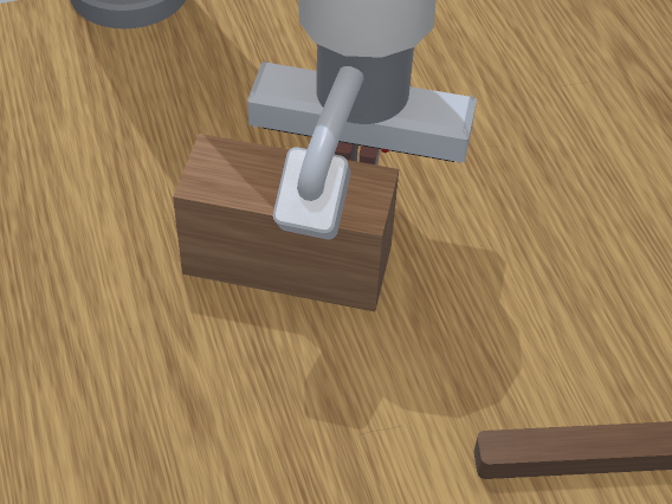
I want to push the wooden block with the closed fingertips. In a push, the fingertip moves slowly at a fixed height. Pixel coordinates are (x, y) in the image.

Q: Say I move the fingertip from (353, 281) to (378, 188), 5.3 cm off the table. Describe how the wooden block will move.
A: It slides, and turns counterclockwise by about 40° (seen from above).
